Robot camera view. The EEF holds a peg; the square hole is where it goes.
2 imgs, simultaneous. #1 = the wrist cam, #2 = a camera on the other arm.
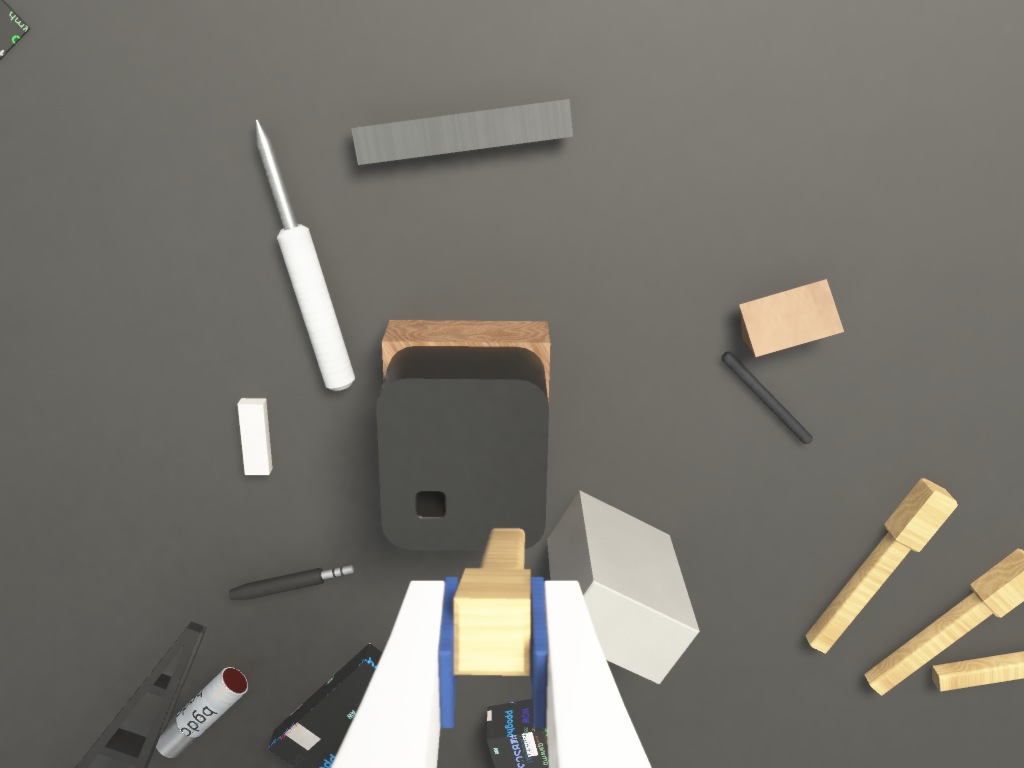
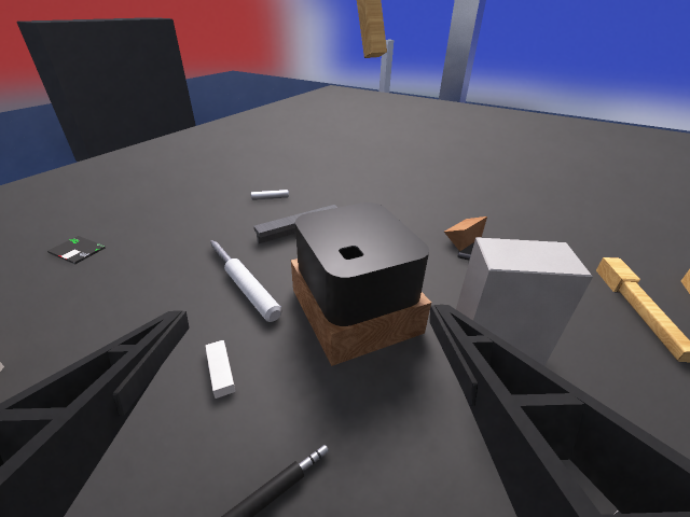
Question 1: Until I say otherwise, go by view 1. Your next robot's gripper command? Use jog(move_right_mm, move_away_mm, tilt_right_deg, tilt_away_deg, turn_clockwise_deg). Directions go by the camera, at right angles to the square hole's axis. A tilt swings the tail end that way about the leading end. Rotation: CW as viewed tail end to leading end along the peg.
jog(-23.2, 36.8, 4, 22, 1)
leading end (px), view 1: (507, 545)
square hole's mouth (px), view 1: (430, 504)
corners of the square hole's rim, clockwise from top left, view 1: (416, 492), (444, 492), (445, 517), (416, 517)
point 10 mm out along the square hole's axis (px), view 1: (428, 519)
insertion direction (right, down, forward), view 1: [0.00, -0.37, 0.93]
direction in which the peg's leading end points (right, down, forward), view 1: [0.03, 0.00, 1.00]
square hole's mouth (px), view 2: (351, 252)
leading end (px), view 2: (375, 55)
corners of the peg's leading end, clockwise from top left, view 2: (363, 58), (371, 52), (388, 51), (379, 57)
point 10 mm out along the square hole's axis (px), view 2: (351, 235)
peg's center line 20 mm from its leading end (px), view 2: (369, 6)
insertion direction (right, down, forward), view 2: [-0.02, 0.81, 0.58]
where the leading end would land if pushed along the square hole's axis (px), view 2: (365, 212)
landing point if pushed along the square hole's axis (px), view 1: (506, 413)
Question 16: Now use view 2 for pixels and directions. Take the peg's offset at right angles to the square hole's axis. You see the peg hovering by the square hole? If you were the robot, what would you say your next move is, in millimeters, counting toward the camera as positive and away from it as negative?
+43 mm
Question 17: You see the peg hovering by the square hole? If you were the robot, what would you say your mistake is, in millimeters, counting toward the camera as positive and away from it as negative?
-43 mm
